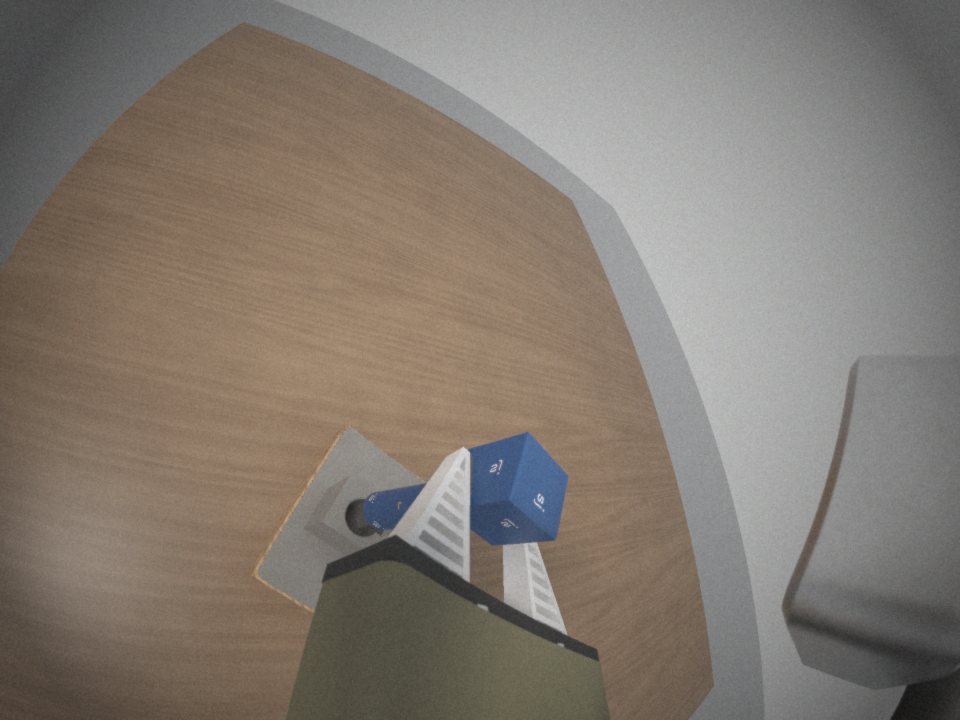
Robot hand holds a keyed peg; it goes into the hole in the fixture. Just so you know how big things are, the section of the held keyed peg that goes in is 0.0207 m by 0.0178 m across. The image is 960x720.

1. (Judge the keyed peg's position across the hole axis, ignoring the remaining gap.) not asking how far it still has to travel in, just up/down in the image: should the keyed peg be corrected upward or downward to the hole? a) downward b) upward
a

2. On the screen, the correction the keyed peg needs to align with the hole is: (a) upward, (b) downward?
(b) downward

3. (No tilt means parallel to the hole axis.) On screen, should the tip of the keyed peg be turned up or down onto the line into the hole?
down

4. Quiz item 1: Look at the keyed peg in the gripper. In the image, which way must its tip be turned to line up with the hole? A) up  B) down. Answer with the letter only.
B

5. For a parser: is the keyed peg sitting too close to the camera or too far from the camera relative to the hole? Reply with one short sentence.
It is too far from the camera.

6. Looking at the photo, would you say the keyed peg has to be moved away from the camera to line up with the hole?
No

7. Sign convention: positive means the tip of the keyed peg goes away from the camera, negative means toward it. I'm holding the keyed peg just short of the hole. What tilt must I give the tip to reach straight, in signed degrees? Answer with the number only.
6

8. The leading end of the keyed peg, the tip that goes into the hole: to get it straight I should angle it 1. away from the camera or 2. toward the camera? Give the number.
1

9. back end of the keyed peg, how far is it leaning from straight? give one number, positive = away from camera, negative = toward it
+6°
